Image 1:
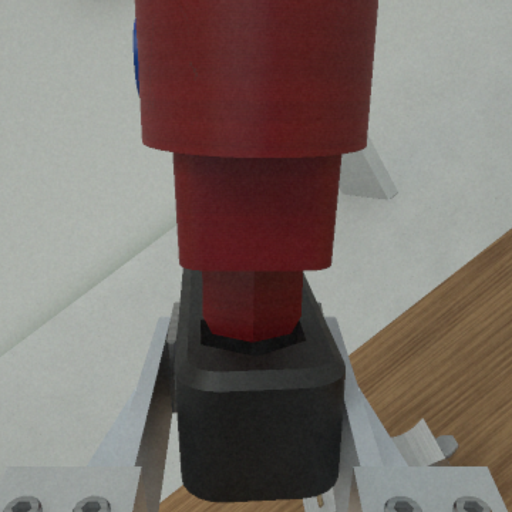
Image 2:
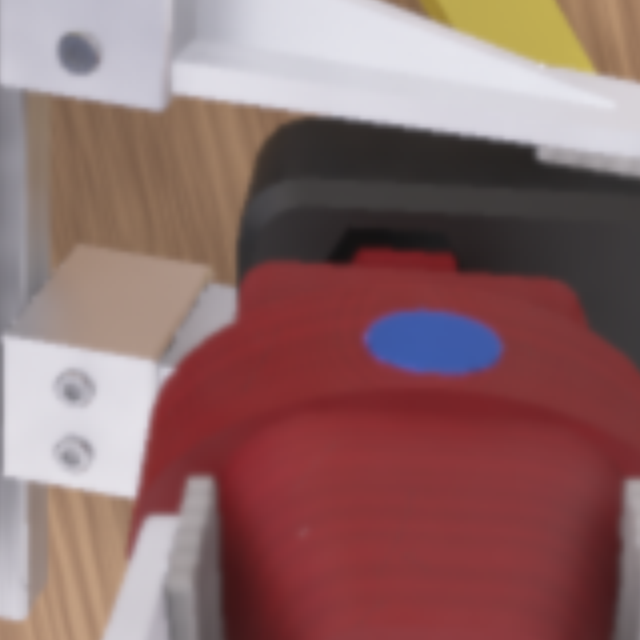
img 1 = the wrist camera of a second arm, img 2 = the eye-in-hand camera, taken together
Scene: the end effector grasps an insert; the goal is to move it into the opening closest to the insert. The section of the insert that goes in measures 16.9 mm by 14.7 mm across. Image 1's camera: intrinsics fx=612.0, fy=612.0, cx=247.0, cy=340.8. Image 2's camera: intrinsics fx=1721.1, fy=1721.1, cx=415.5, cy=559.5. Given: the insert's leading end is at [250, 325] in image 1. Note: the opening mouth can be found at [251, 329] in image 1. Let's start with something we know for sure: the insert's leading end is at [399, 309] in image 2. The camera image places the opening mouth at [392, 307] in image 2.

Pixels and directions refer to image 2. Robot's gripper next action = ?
Tilt the insert's tail end 2.8 degrees left, pivoting on its leading end. Shift the insert 0.0007 m left. Then guide it straight in.
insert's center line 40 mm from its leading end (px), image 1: [254, 43]
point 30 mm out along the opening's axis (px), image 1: [250, 129]
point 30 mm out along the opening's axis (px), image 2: [386, 454]
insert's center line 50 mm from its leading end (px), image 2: [423, 602]
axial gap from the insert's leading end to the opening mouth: 0.0005 m
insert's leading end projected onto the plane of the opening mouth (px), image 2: [399, 306]
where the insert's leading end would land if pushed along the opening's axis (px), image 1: [250, 328]
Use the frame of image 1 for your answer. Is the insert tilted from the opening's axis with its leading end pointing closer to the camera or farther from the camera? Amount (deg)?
closer, 2.9 degrees
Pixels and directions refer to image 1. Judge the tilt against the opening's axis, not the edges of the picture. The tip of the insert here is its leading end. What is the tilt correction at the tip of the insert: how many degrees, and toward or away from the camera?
2.9° away from the camera
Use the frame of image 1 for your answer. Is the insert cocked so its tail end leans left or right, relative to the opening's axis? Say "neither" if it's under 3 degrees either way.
neither
